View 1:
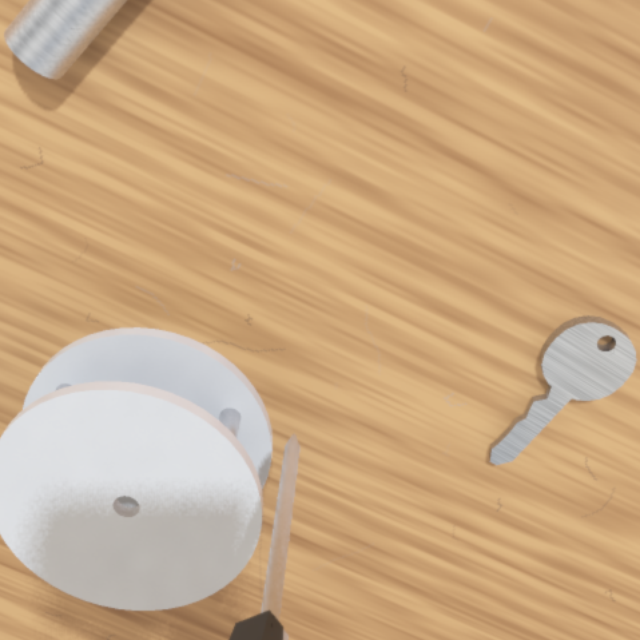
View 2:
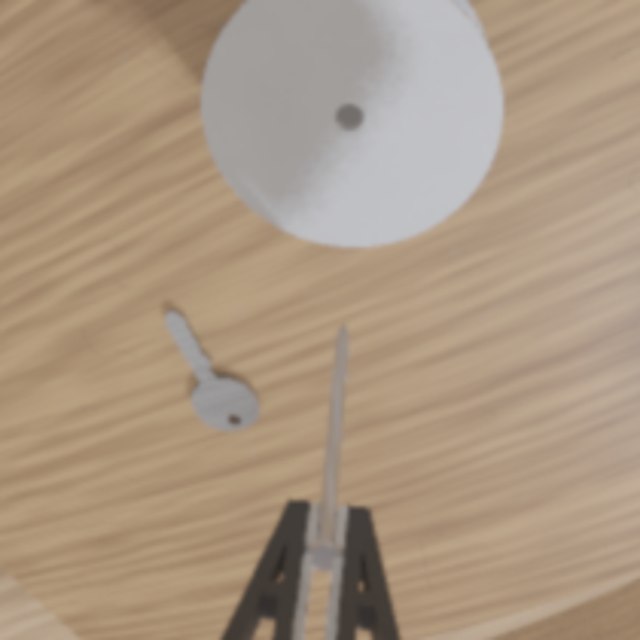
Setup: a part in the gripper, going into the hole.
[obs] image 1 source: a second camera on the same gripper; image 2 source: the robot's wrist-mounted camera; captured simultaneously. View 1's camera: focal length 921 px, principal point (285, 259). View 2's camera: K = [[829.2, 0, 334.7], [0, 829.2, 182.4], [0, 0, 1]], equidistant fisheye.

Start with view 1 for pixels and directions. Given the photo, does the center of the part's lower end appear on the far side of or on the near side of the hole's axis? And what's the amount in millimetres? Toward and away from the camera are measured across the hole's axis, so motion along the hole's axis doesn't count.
Near side, 33 mm
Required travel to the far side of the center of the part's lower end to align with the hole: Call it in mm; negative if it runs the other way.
33
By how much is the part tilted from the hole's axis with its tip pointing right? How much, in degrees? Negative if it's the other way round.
1
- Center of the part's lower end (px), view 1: (294, 434)
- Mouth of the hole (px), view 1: (126, 506)
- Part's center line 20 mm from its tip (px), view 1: (285, 501)
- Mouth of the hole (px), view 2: (349, 117)
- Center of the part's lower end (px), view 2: (344, 323)
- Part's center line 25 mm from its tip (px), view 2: (337, 398)
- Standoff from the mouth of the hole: 6 mm
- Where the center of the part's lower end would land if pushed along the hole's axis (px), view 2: (345, 306)
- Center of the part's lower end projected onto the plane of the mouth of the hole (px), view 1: (296, 414)
